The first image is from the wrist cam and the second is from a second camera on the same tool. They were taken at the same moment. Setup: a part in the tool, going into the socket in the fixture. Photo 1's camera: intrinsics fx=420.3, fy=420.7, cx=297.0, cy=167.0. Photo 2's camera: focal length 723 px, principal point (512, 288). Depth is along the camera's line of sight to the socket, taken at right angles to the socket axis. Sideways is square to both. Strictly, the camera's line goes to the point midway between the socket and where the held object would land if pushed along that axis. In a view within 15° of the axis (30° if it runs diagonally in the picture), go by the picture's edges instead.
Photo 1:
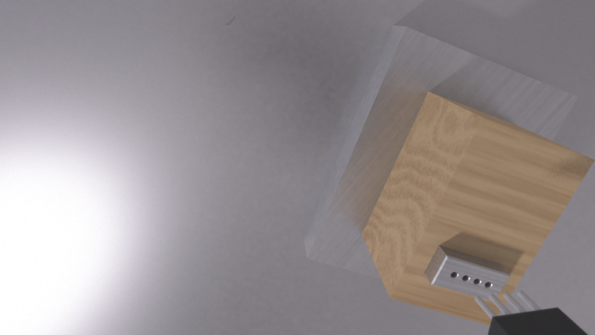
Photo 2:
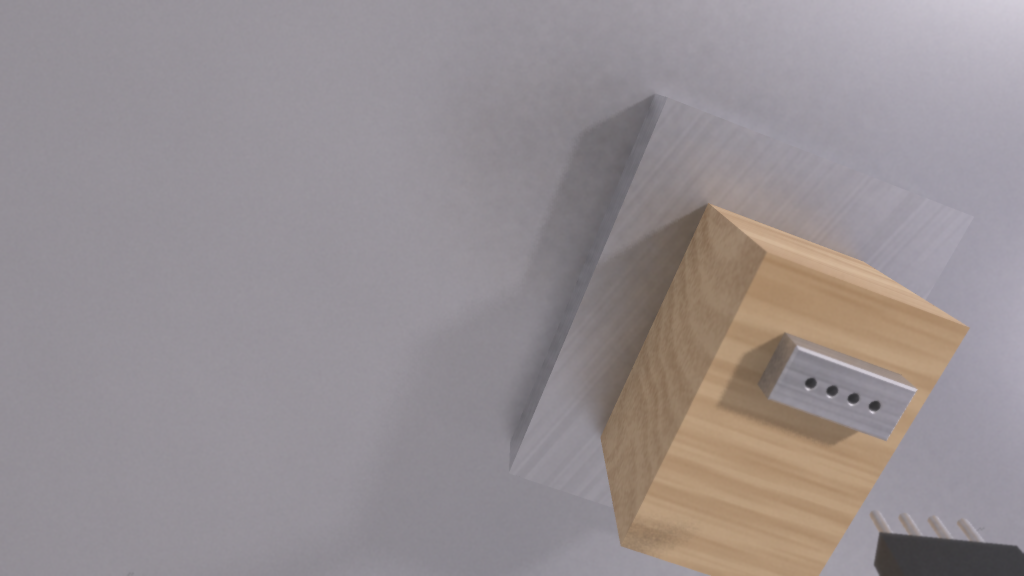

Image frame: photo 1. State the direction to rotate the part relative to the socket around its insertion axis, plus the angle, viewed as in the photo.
clockwise, 19.3°
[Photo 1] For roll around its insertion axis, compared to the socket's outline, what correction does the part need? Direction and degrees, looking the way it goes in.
Clockwise 19.3°
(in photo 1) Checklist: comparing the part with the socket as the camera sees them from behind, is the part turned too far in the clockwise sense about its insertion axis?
No
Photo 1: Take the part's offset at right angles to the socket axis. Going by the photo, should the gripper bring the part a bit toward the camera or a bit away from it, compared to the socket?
A bit away from the camera, 8.9 mm.
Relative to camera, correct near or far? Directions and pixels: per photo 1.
Far
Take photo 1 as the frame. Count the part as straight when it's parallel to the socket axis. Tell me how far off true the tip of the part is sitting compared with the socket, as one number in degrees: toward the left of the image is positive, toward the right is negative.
3.8°
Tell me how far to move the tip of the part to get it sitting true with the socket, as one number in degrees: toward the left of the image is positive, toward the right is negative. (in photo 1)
-3.8°
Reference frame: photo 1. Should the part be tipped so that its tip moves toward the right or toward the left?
Its tip should move toward the right.
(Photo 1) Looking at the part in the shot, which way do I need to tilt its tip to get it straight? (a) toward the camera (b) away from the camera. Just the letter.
b
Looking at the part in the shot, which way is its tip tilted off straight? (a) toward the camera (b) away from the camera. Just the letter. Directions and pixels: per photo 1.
a
